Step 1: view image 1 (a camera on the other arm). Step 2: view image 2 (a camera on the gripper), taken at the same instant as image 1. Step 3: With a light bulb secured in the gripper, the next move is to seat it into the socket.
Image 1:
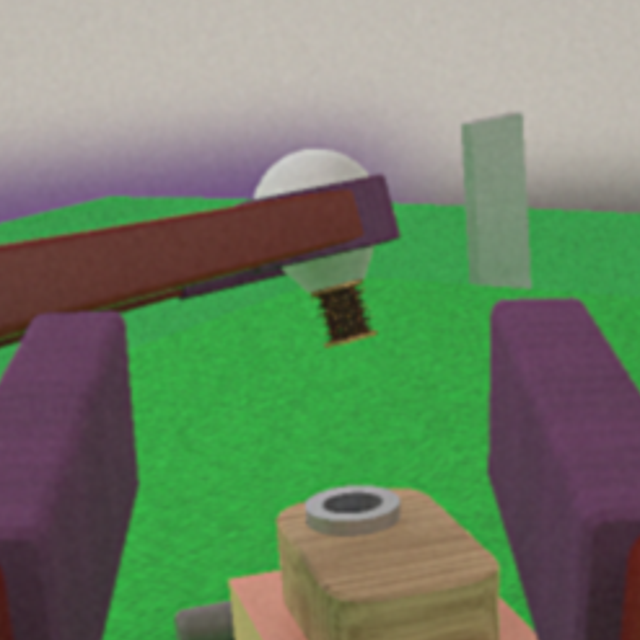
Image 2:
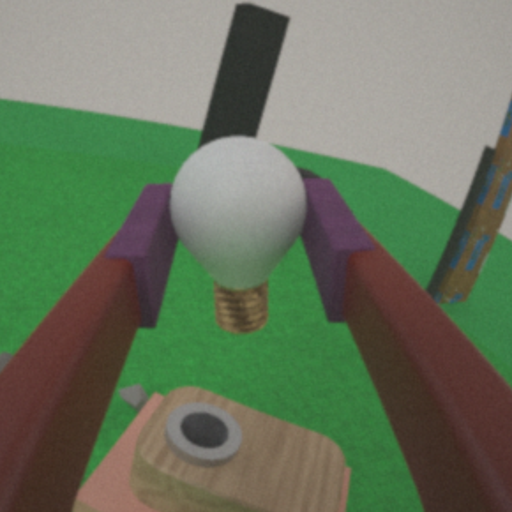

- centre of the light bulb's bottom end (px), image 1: (351, 341)
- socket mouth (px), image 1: (352, 502)
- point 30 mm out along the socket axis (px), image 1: (344, 387)
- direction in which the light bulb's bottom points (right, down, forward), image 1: [0.26, 0.96, 0.04]
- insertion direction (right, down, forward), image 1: [0.08, 0.96, 0.28]
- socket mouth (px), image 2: (204, 429)
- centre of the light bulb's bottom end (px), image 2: (241, 319)
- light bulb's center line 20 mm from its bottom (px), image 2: (239, 252)
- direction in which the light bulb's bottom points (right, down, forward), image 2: [0.04, 0.93, 0.37]
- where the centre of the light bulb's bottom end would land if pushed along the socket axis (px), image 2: (205, 423)
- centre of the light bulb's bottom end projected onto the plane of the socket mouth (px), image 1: (362, 500)
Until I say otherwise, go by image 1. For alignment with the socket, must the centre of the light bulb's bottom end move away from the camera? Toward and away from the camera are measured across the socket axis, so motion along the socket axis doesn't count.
no
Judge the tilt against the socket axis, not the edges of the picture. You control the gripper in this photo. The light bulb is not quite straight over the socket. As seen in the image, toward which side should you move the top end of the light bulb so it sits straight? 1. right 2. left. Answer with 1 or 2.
1
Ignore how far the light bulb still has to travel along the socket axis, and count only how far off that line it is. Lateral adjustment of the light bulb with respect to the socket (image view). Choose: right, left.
Left
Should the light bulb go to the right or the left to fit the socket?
It should go to the left.
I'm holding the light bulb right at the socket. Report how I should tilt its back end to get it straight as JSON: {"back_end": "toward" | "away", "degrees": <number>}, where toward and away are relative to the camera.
{"back_end": "toward", "degrees": 13.4}
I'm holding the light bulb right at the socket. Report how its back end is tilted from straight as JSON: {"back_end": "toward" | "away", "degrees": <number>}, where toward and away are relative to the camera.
{"back_end": "away", "degrees": 13.4}
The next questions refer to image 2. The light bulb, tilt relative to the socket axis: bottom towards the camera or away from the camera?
away
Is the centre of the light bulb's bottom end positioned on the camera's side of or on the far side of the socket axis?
far side
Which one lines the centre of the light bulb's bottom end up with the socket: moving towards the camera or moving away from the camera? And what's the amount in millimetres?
2.9 mm towards
